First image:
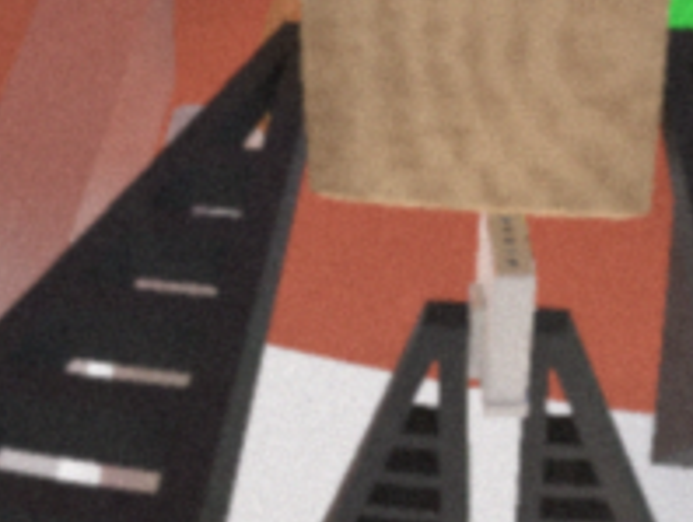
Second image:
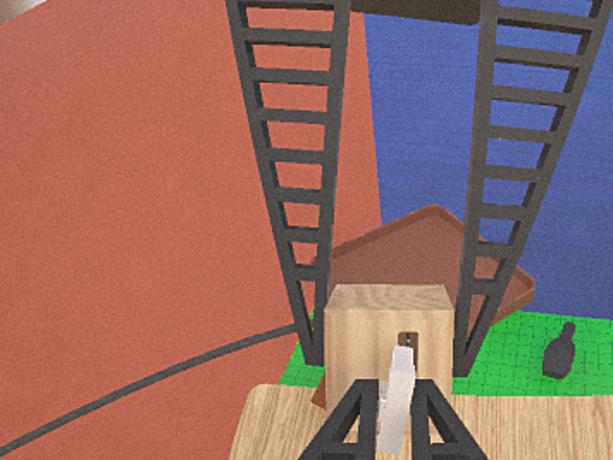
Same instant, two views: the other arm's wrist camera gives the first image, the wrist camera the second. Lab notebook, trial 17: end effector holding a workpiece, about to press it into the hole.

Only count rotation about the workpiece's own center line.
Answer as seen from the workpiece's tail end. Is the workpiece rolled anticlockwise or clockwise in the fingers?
Clockwise
